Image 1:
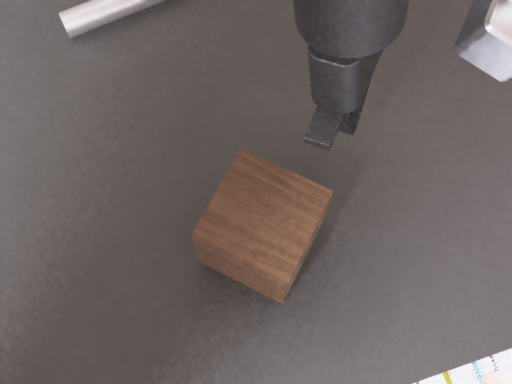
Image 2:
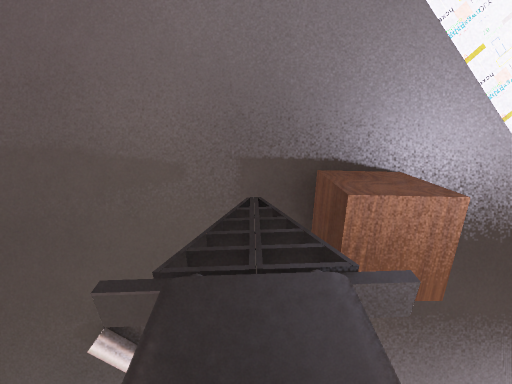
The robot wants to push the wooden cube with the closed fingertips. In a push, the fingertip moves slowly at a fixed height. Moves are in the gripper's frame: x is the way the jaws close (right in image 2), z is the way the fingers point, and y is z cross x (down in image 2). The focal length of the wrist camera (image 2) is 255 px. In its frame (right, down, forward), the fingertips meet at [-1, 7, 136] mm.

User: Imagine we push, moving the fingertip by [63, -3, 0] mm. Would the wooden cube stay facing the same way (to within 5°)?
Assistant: No.

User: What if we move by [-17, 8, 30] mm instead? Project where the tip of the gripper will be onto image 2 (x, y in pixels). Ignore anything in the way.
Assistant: [227, 194]

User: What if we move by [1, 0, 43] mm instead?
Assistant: [255, 175]

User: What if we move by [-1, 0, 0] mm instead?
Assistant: [251, 204]
